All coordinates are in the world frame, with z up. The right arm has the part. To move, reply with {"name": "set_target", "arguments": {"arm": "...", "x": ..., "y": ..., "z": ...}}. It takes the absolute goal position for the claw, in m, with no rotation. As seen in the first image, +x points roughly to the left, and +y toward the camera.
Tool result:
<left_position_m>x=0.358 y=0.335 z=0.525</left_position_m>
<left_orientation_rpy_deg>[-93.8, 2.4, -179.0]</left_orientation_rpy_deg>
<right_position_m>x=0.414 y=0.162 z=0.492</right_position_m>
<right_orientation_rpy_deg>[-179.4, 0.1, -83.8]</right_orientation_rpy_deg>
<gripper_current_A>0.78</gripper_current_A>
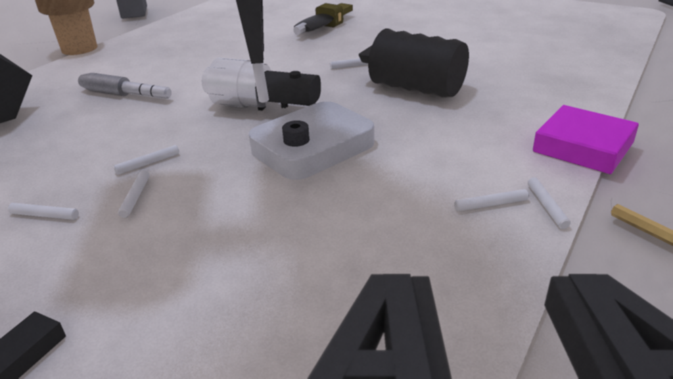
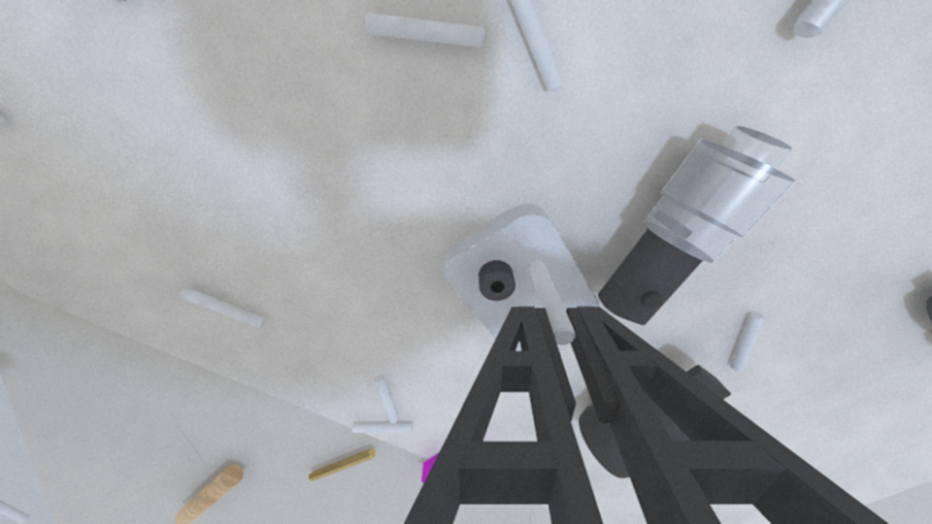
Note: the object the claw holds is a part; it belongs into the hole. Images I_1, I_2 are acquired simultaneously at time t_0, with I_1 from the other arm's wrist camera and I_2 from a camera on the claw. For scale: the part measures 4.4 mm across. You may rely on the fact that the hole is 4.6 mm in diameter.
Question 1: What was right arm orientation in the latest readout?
[-179.4, 0.1, -83.8]
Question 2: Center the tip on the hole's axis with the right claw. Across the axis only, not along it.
{"name": "set_target", "arguments": {"arm": "right", "x": 0.400, "y": 0.170, "z": 0.492}}
